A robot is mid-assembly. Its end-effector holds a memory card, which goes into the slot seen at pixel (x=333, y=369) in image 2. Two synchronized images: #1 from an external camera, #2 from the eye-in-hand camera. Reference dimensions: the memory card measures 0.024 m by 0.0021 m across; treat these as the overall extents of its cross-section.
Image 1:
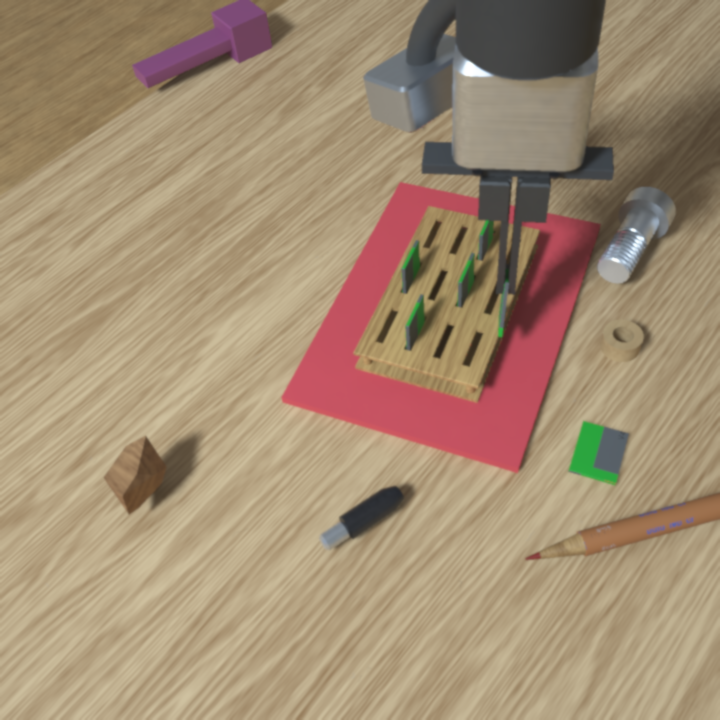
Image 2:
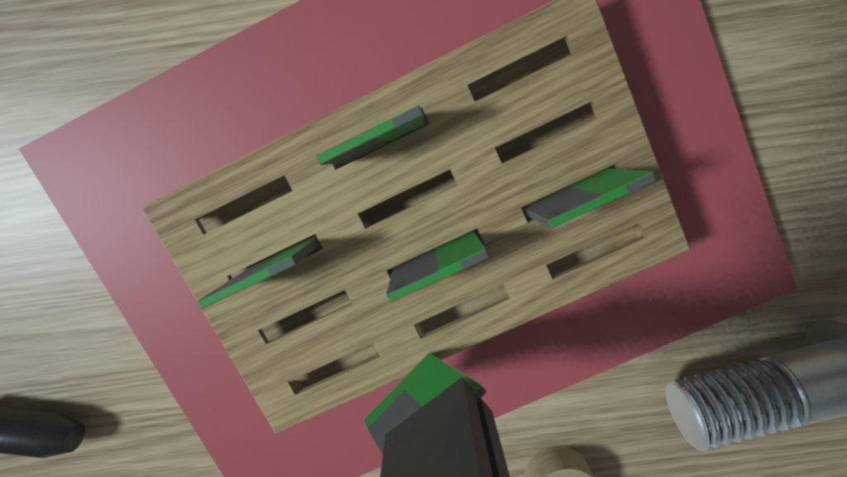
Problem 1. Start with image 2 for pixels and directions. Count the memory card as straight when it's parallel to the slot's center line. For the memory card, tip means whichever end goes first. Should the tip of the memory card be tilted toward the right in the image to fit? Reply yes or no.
yes

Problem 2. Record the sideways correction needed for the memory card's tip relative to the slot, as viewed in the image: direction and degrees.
Right, 15°

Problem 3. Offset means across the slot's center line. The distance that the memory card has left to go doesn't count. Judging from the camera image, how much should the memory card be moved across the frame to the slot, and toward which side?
18 mm toward the left

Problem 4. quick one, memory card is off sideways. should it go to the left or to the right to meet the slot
to the left

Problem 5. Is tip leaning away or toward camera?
away

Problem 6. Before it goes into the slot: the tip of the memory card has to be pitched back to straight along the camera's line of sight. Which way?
Toward the lens

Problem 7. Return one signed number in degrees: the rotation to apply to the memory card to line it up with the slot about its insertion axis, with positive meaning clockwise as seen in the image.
14
